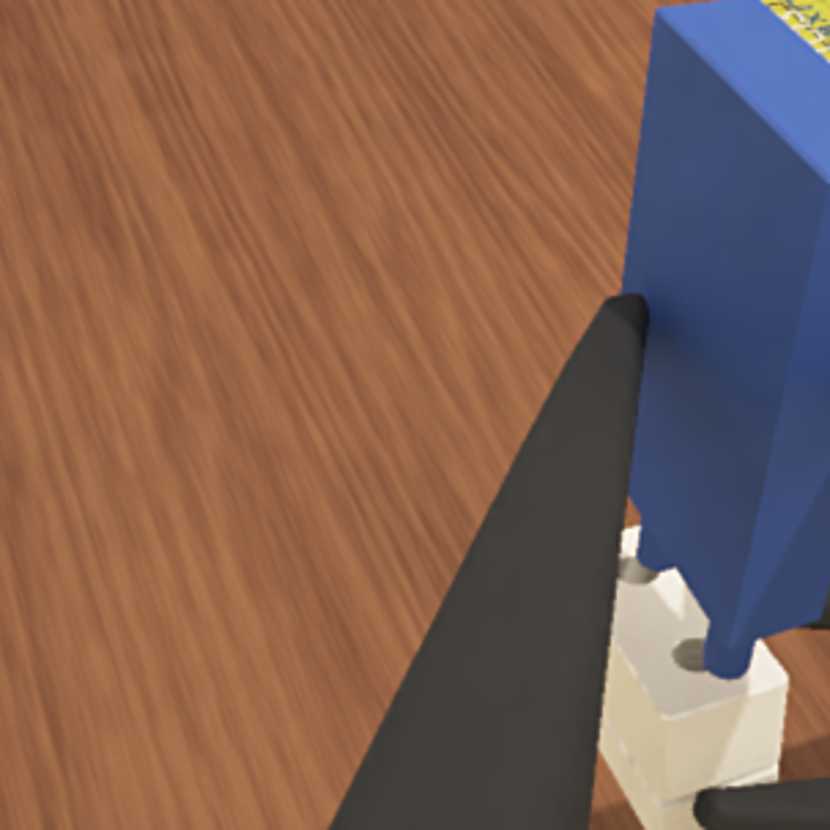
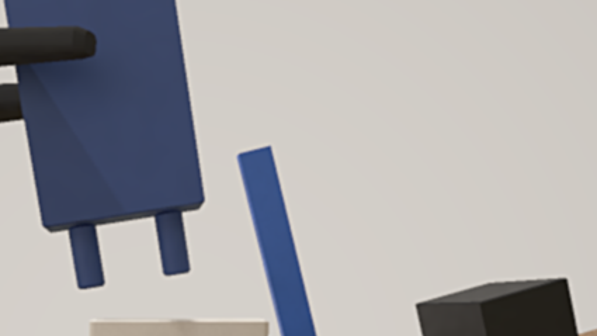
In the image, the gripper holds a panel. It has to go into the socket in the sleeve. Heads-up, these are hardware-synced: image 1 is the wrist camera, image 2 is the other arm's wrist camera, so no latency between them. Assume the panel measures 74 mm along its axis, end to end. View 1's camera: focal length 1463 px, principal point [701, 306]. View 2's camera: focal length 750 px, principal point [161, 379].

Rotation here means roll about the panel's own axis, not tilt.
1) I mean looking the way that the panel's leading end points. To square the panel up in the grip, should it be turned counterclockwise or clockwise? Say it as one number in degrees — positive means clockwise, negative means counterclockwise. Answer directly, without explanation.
29
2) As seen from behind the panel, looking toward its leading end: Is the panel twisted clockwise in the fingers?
no
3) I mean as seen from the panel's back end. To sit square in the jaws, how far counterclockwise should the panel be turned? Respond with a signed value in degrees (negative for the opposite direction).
-29
